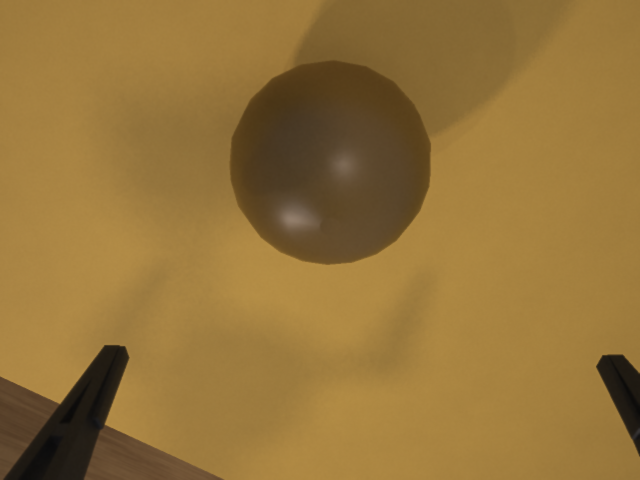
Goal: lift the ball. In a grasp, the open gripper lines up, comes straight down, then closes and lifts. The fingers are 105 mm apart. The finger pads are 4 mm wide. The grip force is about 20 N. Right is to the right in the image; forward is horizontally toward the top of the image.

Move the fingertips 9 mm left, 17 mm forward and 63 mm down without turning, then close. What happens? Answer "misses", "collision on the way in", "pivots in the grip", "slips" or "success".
success

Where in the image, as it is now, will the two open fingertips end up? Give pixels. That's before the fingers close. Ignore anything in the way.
(148, 144) and (501, 151)

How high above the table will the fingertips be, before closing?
26 mm
